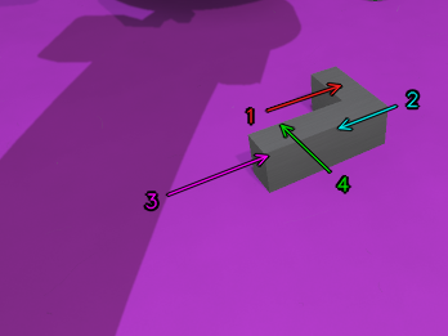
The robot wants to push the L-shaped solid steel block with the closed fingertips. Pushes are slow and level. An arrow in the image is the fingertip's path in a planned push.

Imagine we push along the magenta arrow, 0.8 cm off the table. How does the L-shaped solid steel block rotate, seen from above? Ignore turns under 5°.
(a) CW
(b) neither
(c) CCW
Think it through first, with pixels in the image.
The push goes from (168, 194) to (266, 156).
In the image, it goes mostly right.
The center of mass is at (327, 126). Projected to the push's height, it's at (327, 133).
The push's line passes through the center of mass.
Pushing right, through the center of mass, slides it with almost no turn.
Answer: b
